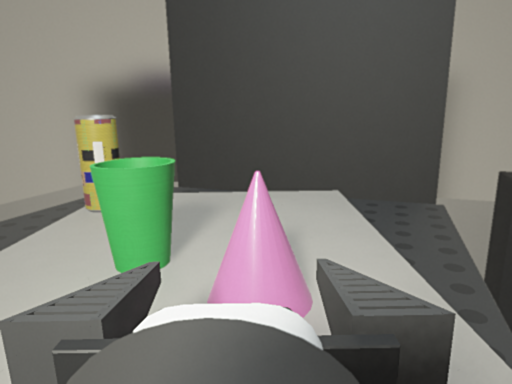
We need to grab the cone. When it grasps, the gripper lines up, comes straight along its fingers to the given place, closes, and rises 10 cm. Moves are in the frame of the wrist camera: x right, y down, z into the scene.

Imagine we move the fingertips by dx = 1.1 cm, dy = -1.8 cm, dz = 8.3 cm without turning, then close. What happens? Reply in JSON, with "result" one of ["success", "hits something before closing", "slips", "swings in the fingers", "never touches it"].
{"result": "success"}

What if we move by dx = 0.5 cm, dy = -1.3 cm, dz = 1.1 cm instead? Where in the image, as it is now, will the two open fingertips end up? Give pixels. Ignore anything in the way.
[175, 242] and [322, 240]

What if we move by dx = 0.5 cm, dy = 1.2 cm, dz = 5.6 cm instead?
[191, 271] and [308, 269]

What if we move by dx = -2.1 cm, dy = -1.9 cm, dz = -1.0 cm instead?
[109, 234] and [274, 231]

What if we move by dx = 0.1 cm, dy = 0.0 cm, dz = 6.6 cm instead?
[189, 249] and [301, 247]
